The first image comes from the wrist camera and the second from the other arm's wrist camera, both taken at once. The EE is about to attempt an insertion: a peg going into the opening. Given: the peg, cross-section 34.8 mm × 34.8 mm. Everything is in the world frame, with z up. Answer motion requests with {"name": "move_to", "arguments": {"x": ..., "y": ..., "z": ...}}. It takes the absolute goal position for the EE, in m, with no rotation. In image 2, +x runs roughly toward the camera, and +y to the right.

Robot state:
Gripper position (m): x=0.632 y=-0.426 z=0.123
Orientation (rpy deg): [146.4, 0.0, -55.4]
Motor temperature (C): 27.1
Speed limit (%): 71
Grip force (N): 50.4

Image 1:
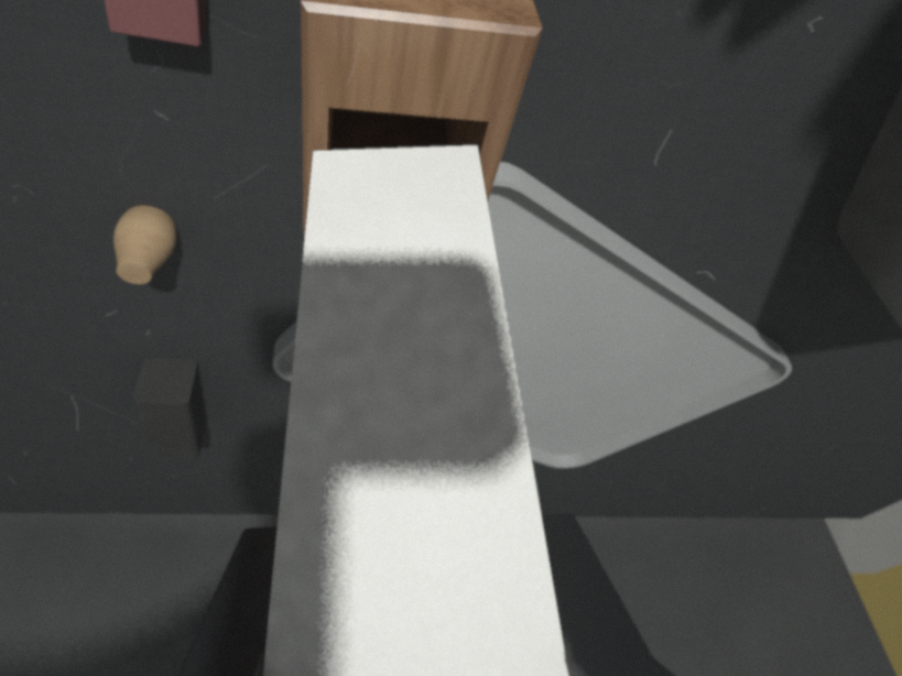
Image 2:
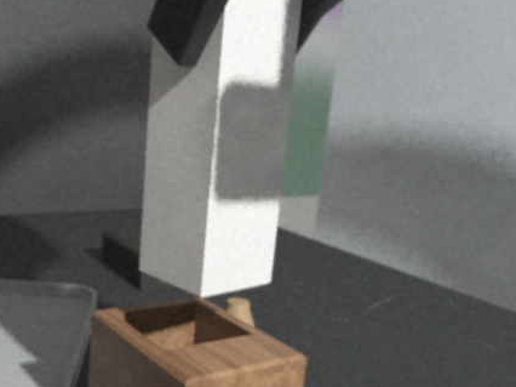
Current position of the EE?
x=0.632 y=-0.426 z=0.123
